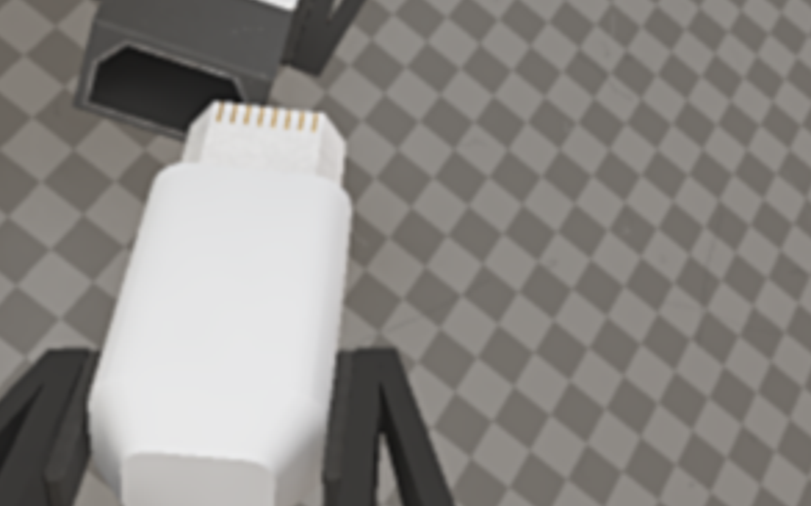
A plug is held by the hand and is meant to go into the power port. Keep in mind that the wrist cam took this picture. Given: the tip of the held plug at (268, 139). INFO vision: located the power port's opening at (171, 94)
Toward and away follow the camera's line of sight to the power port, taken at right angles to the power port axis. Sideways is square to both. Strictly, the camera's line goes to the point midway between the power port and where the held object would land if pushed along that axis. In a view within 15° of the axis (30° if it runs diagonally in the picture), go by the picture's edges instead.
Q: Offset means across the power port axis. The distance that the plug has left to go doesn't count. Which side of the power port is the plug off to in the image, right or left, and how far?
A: Right, 11.9 mm

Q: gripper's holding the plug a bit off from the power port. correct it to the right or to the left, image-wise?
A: to the left

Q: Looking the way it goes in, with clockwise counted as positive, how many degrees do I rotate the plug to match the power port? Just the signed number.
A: +14

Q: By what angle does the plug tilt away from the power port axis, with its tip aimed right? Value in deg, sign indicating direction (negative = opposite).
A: -2
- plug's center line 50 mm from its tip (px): (202, 470)
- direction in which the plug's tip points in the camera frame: [0.00, -0.63, 0.78]
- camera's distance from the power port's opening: 16.6 cm
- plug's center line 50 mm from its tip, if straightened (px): (182, 464)
